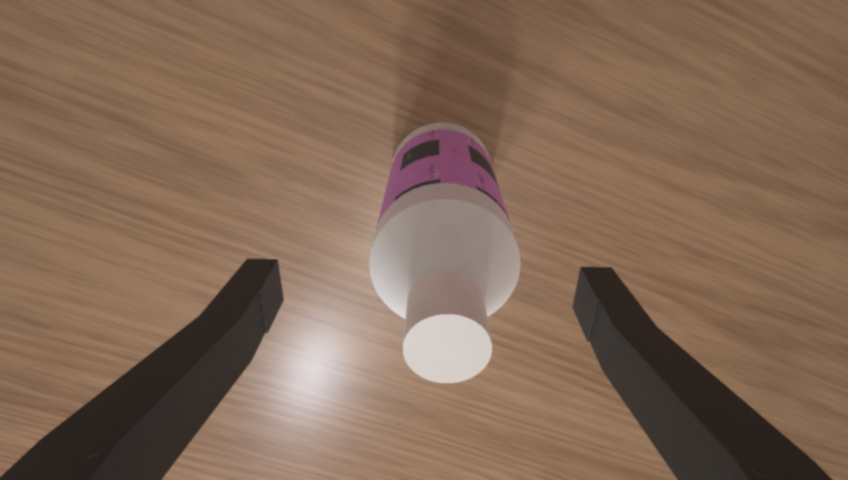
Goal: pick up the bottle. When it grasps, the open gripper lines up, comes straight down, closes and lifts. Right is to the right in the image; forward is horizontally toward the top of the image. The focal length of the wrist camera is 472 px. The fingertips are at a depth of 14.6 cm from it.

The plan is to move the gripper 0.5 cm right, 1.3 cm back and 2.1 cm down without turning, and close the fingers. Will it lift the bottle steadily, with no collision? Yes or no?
Yes

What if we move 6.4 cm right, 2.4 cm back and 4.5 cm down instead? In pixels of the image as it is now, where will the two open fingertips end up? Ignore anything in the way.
(474, 271) and (695, 276)

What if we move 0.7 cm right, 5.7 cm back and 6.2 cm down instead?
(350, 309) and (539, 314)

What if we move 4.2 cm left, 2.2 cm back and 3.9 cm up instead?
(89, 430) and (438, 440)

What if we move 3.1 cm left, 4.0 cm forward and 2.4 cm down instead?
(188, 131) and (477, 137)

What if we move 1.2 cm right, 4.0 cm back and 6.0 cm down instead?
(355, 282) and (553, 287)

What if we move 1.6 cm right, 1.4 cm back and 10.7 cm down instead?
(375, 190) and (549, 194)

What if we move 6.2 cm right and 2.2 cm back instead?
(479, 338) and (758, 345)

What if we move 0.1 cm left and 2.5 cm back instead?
(287, 343) and (560, 350)
